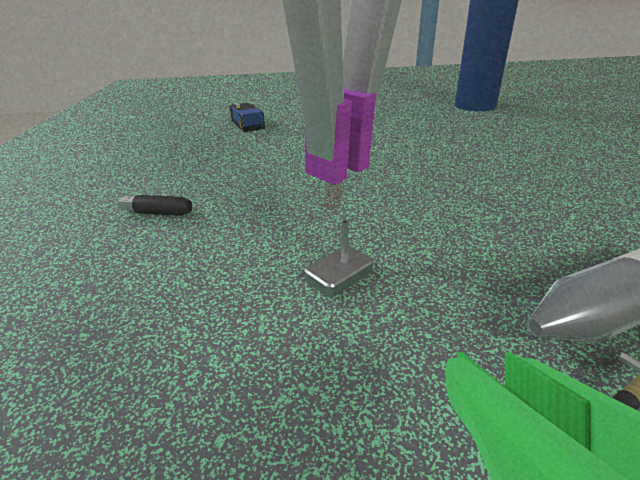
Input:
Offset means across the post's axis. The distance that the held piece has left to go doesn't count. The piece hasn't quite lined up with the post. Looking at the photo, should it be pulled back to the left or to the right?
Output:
It should be pulled back to the right.
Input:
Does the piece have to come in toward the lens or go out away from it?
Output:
in
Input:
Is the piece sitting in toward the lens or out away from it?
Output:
out
